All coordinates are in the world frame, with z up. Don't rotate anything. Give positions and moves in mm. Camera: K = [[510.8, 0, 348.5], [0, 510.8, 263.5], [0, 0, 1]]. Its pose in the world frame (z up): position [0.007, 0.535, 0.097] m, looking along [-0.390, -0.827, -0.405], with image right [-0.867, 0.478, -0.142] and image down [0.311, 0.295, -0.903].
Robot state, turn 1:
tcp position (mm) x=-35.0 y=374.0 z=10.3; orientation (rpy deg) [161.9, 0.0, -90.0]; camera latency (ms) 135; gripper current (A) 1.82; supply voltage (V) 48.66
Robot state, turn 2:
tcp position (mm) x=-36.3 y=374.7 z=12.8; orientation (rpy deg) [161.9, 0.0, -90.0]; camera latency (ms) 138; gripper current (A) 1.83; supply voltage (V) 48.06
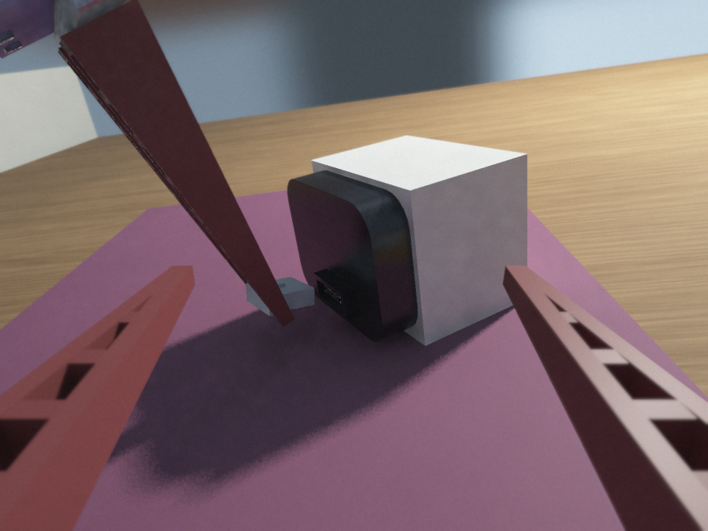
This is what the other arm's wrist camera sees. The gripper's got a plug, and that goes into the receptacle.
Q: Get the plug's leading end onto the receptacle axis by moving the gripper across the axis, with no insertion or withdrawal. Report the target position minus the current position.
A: x=0.0 y=11.9 z=0.2
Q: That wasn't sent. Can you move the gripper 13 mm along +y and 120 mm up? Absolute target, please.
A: x=-36.3 y=387.7 z=132.8
